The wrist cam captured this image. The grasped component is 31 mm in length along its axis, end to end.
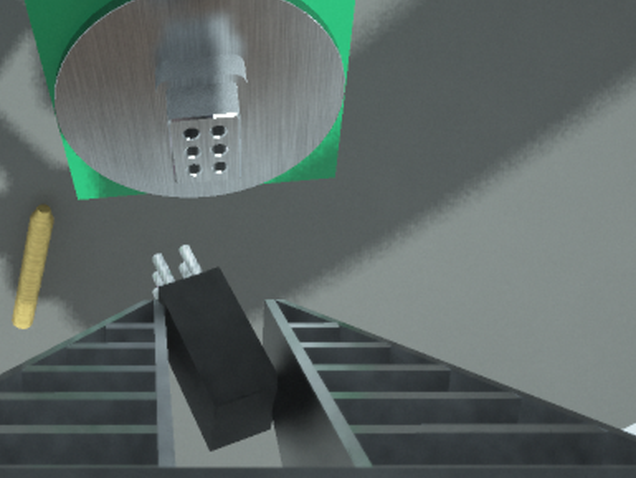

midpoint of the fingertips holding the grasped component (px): [213, 332]
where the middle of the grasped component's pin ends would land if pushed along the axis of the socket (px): [165, 163]
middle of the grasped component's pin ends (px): [170, 270]
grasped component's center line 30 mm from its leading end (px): [241, 412]

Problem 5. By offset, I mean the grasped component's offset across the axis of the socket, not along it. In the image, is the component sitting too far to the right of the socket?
No

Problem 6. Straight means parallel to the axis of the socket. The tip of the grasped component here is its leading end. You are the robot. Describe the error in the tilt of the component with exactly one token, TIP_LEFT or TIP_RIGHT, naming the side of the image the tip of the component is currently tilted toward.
TIP_LEFT

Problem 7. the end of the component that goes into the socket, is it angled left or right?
left
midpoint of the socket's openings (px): [206, 151]
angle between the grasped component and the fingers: 38.8°

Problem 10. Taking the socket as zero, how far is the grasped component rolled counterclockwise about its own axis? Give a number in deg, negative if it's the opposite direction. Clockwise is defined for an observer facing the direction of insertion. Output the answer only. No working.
-5.6

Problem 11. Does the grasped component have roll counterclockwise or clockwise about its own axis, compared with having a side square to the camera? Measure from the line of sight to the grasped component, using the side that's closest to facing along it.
clockwise
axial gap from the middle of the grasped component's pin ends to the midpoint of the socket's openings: 2.55 cm

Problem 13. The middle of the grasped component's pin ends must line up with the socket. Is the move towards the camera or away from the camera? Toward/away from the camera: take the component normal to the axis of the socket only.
towards

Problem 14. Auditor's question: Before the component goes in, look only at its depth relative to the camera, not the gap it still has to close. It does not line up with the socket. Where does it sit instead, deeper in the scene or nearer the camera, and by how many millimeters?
Deeper in the scene, 2.5 mm
